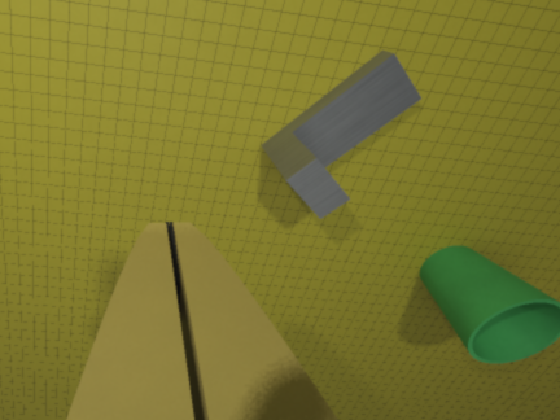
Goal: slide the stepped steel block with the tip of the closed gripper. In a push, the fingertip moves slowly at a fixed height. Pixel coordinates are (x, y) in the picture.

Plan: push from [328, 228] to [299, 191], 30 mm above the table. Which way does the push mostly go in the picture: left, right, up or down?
up

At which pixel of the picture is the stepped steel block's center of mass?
[324, 143]

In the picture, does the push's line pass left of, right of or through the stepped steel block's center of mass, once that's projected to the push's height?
Left of it

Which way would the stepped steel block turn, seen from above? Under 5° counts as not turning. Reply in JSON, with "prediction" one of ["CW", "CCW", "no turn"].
{"prediction": "CW"}
